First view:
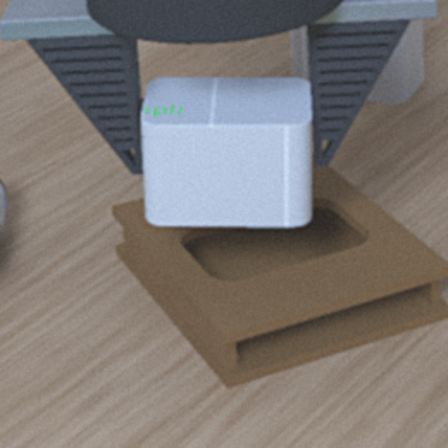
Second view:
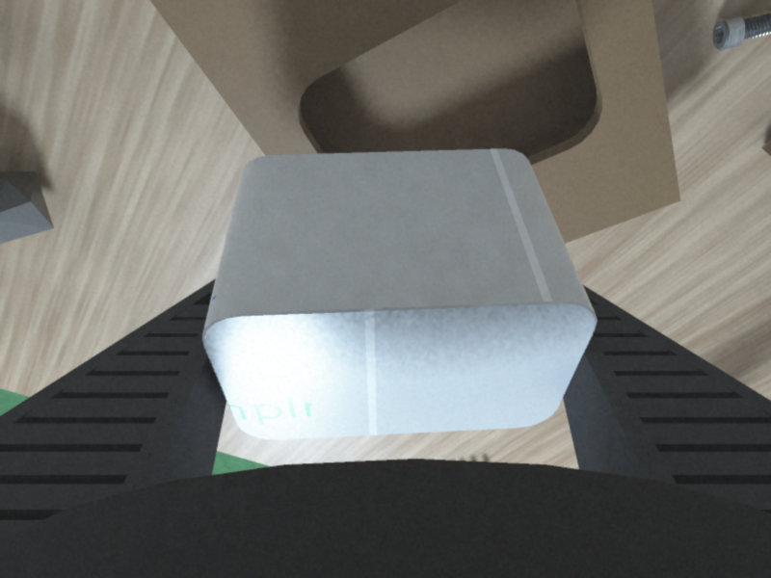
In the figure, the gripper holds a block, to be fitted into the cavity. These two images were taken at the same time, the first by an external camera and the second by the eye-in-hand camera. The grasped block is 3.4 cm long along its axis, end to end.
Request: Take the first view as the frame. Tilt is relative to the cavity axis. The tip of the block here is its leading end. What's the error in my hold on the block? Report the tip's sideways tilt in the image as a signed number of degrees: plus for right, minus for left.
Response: -2.2°
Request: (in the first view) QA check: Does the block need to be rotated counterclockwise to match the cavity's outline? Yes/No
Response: Yes
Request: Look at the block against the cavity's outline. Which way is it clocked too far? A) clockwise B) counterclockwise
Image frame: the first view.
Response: A
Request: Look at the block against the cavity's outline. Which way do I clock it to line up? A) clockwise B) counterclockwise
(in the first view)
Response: B
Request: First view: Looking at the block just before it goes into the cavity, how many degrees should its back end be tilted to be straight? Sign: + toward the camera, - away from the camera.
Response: -3.7°
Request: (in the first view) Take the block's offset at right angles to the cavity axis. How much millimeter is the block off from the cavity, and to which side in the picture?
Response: 13.2 mm to the left
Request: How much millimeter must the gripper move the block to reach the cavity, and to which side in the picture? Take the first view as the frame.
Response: 13.2 mm to the right
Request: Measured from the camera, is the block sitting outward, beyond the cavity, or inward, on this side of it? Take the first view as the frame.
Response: Inward
